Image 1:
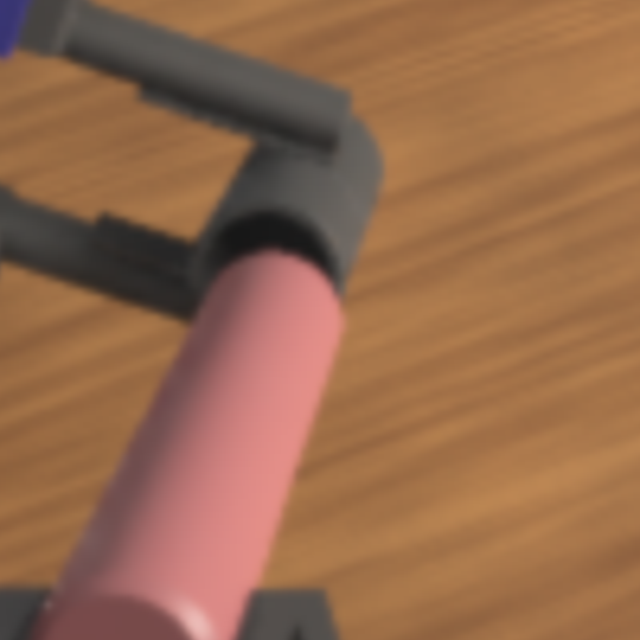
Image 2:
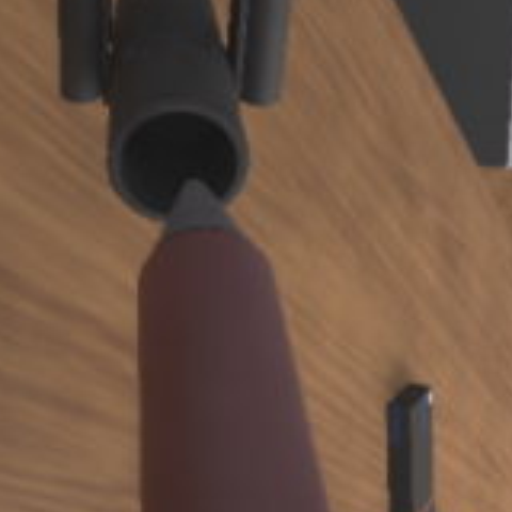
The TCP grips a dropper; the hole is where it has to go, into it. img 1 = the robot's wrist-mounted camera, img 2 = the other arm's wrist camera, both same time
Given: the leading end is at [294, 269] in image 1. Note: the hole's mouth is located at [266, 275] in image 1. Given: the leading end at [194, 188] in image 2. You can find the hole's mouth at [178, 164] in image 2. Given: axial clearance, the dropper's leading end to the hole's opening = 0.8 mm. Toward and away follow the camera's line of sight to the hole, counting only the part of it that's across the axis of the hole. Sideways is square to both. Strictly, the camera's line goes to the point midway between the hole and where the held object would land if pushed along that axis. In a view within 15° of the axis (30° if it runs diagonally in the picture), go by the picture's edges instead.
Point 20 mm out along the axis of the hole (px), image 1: [238, 333]
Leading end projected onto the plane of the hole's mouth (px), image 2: [193, 185]
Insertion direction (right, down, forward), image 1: [0.00, -0.28, 0.96]
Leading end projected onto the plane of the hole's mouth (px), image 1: [295, 267]
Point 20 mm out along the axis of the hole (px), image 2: [189, 275]
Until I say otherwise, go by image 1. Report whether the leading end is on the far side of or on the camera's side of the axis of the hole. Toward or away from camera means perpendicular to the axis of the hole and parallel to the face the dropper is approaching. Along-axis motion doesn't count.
Camera's side
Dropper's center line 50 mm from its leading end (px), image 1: [223, 434]
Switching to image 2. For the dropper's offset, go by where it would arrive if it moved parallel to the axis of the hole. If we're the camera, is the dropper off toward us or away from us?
away from us
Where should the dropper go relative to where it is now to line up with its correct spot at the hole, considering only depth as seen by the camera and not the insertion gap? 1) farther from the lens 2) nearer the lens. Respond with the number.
2
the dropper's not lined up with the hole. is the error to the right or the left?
to the right
